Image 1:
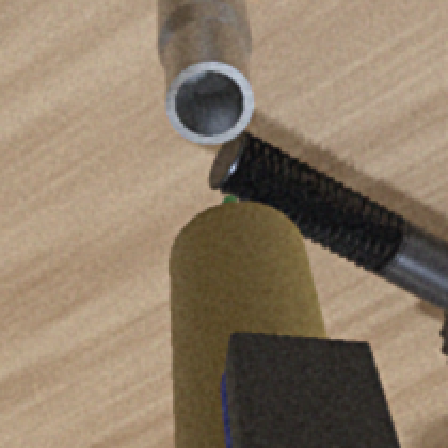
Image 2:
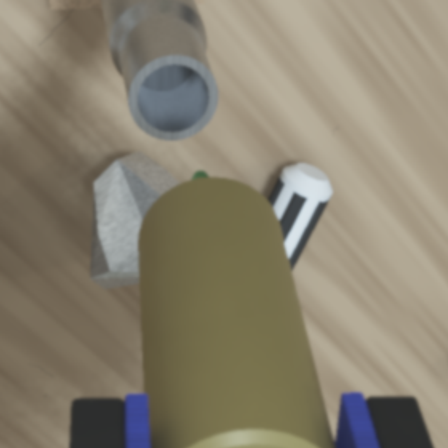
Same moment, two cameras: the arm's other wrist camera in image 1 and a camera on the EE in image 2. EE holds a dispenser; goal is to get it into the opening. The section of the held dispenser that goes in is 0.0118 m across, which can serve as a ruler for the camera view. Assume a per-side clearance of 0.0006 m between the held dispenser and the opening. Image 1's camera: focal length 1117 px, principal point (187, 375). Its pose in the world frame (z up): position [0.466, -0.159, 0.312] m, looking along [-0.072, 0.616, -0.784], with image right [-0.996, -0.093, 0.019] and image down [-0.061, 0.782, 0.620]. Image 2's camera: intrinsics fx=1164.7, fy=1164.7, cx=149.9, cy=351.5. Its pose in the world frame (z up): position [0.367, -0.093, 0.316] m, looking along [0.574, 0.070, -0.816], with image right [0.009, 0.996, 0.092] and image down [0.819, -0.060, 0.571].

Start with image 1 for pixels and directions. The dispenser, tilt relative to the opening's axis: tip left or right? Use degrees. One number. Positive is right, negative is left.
-1

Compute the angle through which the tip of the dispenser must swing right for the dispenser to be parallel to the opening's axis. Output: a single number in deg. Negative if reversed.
1

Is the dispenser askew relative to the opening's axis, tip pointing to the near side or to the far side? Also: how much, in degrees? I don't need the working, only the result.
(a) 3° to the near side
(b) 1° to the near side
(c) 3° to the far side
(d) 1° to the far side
c
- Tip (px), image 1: (229, 202)
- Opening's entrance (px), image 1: (209, 104)
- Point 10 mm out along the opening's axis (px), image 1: (211, 128)
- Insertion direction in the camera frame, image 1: [-0.02, -0.62, 0.78]
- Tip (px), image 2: (200, 177)
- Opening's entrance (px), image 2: (173, 98)
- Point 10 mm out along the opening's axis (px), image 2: (179, 121)
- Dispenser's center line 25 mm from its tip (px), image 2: (212, 258)
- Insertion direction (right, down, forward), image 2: [-0.09, -0.57, 0.82]
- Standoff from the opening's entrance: 36 mm
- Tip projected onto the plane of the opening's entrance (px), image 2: (175, 88)
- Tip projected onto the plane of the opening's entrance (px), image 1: (220, 106)

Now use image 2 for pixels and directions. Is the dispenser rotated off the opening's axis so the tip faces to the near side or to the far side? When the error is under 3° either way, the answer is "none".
none

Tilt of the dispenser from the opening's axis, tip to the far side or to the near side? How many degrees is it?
1° to the far side
